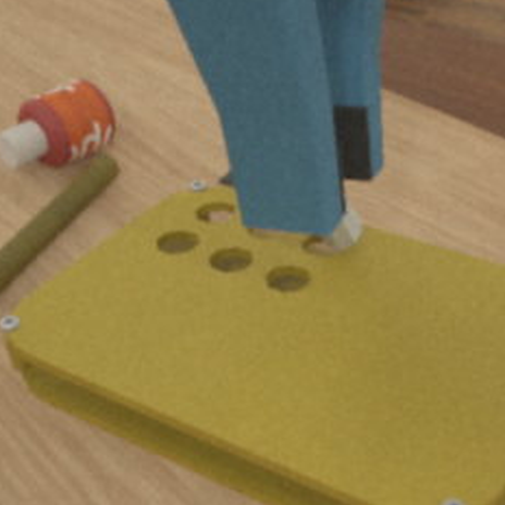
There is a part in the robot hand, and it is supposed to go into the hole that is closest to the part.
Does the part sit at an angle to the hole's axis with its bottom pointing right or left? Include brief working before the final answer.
Bottom at (342, 231)
10 mm back along its center line: (331, 214)
If it were straight, that would be at (342, 198)
The difference has a component of 10.8 px left
At about 3.94 px/mm, that's 10.8 / 3.94 = 2.7 mm
Its upper end leans asin(2.7 / 10) = 16° that way, so its bottom points right
So: right
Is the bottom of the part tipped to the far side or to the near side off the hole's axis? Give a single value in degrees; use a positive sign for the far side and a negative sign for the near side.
31
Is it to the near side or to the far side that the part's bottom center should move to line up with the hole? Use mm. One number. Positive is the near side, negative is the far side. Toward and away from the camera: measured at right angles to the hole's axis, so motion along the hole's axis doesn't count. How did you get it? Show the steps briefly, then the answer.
Bottom at (342, 231), hole at (323, 245)
Gap along the axis ≈ 2.9 mm
Pushed straight in, it lands at (342, 241)
Its miss has a component of 3.8 px to the far side
Scale that way ≈ 2.06 px/mm
Offset = 3.8 / 2.06 = 1.8 mm
So: 1.8
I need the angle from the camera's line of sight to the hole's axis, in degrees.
57
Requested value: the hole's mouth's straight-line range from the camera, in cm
22.8 cm
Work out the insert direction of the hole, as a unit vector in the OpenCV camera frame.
[0.03, 0.76, 0.65]
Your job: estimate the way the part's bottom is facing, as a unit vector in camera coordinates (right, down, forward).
[0.31, 0.30, 0.90]
